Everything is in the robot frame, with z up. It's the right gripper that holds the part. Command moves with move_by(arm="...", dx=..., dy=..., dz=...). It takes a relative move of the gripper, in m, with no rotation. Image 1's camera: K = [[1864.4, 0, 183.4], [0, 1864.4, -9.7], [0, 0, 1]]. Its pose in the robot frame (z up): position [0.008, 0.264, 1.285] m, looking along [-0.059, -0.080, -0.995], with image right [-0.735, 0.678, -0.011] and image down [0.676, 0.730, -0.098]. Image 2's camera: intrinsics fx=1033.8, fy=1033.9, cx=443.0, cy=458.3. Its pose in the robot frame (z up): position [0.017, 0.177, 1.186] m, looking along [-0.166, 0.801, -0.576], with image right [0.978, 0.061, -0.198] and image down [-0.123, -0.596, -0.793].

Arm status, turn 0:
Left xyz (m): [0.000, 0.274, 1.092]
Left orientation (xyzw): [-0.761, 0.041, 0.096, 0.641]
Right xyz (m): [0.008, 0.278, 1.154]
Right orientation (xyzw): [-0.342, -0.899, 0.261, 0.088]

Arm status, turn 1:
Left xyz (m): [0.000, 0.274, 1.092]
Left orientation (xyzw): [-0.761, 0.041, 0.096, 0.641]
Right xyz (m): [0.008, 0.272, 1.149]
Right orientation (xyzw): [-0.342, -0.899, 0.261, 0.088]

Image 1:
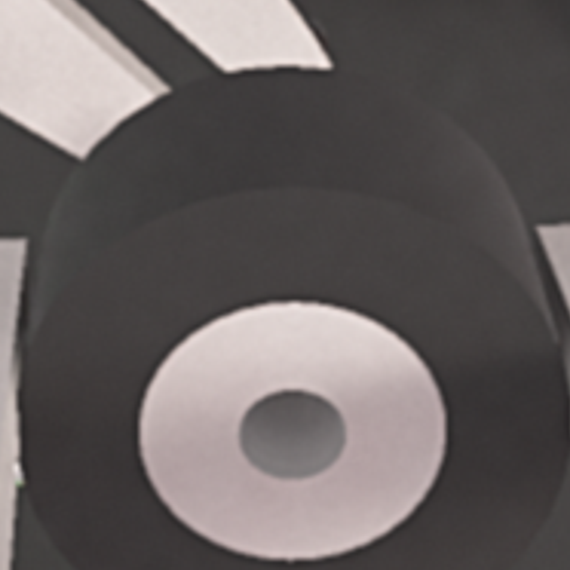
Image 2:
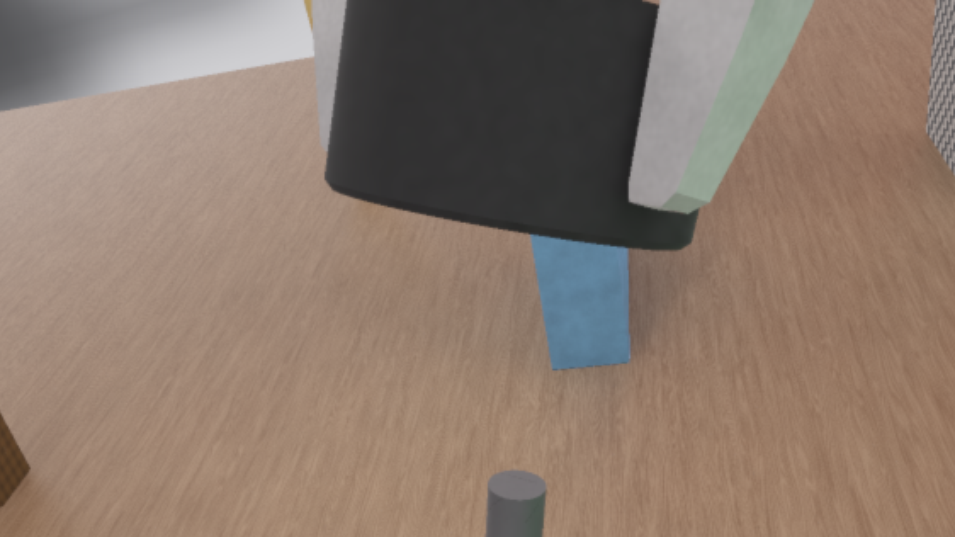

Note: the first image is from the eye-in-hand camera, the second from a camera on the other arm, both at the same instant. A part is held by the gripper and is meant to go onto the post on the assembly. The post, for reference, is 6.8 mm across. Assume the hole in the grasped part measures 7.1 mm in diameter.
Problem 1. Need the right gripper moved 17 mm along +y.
move_by(arm="right", dx=0.000, dy=0.017, dz=0.000)
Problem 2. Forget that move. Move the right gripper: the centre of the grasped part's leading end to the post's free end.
move_by(arm="right", dx=-0.004, dy=-0.002, dz=-0.032)
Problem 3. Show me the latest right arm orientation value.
[-0.342, -0.899, 0.261, 0.088]
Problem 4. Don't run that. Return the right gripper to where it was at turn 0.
move_by(arm="right", dx=0.000, dy=0.006, dz=0.005)
